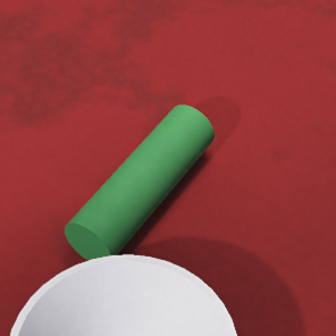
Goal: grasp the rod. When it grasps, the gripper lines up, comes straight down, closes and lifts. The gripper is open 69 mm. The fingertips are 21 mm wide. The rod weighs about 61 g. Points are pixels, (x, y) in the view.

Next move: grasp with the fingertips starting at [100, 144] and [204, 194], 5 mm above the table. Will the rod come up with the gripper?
Yes.
